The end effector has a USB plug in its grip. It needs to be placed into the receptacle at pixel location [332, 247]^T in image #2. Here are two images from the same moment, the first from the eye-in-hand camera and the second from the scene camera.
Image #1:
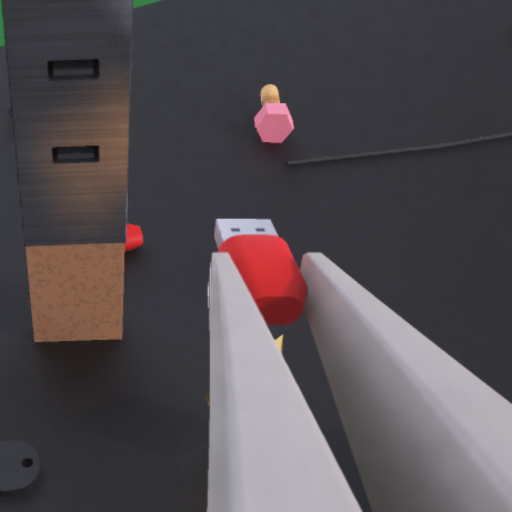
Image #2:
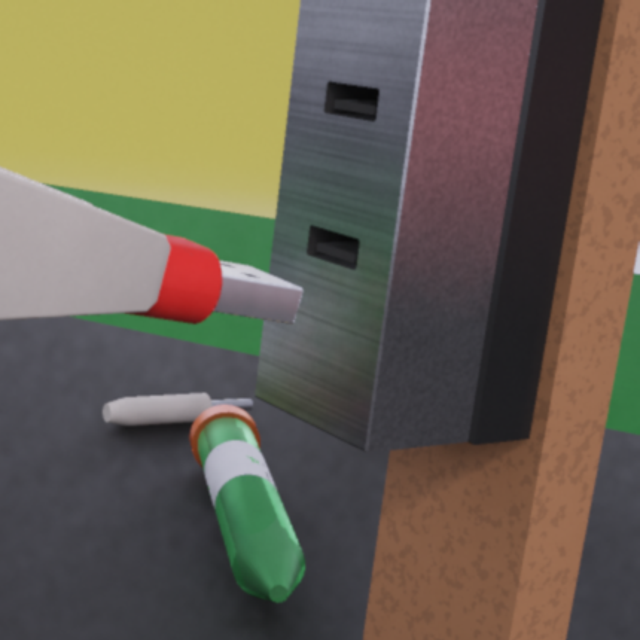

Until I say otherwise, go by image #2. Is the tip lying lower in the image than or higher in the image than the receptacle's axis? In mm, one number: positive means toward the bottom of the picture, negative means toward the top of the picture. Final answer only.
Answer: 6

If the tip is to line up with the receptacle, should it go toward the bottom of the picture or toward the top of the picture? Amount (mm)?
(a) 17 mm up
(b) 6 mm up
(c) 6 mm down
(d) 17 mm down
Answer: b

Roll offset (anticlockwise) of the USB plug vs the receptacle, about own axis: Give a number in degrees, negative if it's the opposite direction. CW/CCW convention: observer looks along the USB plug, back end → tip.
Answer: -1

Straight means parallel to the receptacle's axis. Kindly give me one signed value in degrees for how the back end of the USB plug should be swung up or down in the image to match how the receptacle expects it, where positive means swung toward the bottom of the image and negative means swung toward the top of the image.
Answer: +10°

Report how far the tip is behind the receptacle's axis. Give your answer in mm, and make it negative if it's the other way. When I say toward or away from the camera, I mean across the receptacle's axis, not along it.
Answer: -36

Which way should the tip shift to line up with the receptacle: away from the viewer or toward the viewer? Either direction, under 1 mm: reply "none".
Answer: Away
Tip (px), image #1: [241, 227]
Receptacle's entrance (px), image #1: [75, 154]
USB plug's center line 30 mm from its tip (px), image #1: [269, 297]
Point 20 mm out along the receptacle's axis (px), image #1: [77, 197]
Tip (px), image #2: [271, 294]
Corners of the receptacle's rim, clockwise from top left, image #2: [309, 224], [360, 239], [356, 271], [306, 254]
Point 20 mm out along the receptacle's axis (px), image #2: [226, 250]
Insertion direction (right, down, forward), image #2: [0.90, -0.06, 0.42]
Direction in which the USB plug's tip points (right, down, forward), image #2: [0.89, 0.12, 0.43]
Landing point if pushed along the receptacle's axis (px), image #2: [504, 283]
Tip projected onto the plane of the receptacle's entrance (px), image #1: [214, 141]
